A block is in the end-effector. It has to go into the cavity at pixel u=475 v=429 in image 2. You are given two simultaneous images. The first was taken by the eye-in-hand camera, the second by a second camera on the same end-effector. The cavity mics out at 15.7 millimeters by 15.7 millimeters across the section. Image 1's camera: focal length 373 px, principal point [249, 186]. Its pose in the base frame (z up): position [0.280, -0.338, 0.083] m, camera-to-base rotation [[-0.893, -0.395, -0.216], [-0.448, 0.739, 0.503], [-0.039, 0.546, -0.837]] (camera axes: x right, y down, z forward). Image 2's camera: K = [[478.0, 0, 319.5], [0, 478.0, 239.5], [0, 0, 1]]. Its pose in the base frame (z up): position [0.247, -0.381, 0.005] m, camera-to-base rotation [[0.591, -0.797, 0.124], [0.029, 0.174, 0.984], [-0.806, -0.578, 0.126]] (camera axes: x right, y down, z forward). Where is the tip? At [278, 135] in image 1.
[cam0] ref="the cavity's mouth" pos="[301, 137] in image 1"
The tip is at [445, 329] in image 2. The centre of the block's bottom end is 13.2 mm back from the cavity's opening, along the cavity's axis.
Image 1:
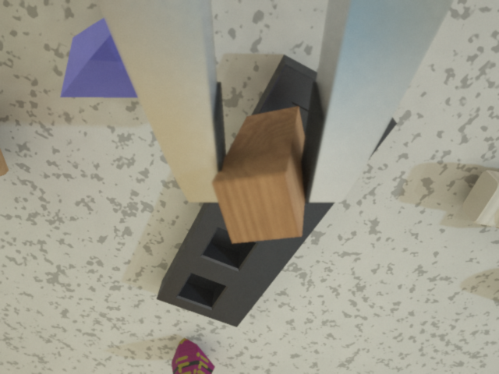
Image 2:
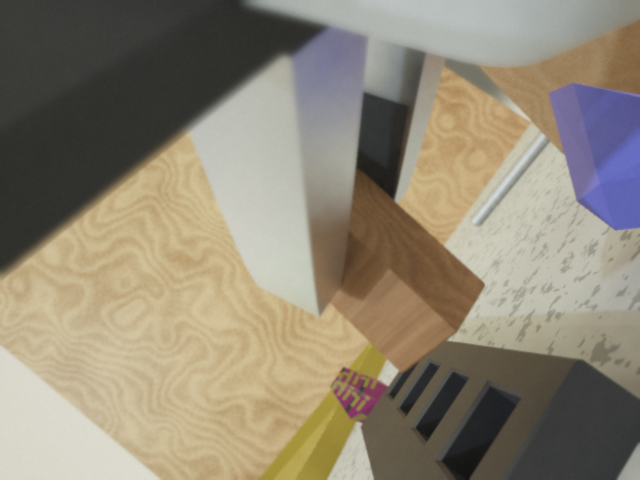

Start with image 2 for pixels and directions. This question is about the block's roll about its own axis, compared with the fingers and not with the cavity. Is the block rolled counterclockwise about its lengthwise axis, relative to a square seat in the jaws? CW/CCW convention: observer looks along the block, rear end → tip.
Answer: Yes
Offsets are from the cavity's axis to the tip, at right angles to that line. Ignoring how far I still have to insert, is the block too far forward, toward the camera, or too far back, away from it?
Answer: It's too far forward.
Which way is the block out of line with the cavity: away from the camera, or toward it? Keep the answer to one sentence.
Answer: It is out of line toward the camera.
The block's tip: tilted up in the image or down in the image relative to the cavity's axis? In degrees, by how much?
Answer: Down, 8 degrees
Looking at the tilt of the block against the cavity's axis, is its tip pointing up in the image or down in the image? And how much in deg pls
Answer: Down, 8 degrees
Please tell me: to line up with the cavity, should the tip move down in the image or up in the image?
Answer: Down
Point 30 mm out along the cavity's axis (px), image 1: [311, 189]
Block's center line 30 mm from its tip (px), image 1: [263, 189]
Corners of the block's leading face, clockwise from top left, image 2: [435, 326], [484, 287], [457, 332], [405, 371]
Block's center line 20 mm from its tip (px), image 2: [356, 245]
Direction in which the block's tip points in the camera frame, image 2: [0.71, 0.68, -0.15]
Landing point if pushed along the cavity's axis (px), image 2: [514, 379]
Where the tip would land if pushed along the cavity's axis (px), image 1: [276, 116]
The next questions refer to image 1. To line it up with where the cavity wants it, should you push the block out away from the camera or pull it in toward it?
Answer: Push out
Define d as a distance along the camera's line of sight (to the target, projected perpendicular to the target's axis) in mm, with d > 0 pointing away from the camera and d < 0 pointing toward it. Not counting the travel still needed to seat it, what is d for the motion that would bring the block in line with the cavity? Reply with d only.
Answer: 7.9
